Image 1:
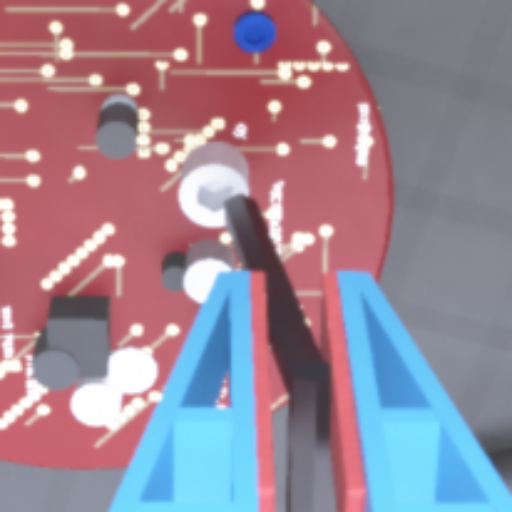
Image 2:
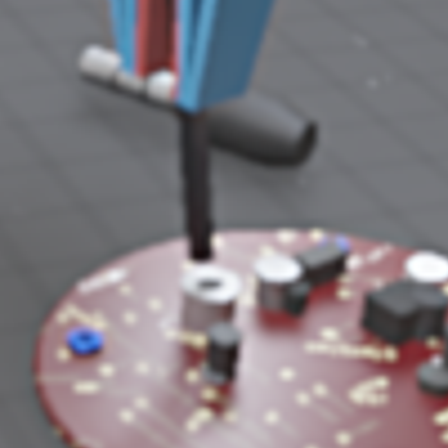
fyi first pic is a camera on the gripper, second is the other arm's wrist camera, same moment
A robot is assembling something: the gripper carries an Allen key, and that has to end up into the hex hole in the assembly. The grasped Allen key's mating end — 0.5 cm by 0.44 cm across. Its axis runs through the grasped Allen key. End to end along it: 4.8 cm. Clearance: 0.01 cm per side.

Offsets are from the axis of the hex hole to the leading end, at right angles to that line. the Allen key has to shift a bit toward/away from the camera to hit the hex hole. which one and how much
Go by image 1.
toward, 0.6 mm
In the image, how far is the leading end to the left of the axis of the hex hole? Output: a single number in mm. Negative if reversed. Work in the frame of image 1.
-3.2
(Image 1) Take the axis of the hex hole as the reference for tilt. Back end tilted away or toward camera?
toward
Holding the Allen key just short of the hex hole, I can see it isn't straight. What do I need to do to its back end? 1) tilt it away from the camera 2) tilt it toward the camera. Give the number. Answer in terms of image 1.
1
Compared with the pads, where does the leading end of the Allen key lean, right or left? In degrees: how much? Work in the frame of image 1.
left, 9°
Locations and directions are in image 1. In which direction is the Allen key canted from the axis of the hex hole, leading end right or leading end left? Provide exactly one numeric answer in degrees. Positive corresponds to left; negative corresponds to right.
9
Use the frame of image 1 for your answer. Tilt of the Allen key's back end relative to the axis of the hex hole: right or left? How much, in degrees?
right, 9°
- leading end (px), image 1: (239, 208)
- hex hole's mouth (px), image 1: (214, 195)
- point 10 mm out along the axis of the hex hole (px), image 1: (214, 233)
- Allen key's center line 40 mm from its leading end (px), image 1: (300, 364)
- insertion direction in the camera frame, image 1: [0.00, -0.40, 0.91]
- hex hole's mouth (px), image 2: (211, 283)
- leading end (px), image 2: (201, 260)
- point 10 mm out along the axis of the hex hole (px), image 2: (216, 225)
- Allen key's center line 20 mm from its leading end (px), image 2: (192, 136)
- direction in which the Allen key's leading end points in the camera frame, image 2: [0.08, 0.79, 0.60]
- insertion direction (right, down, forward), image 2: [-0.06, 0.75, 0.66]
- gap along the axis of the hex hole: 2.4 mm
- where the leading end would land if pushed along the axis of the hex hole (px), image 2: (200, 274)
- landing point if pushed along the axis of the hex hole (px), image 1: (239, 199)
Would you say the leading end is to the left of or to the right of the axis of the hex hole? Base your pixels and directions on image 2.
left
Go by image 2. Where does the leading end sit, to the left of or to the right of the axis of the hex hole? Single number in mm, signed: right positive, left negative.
-1.8
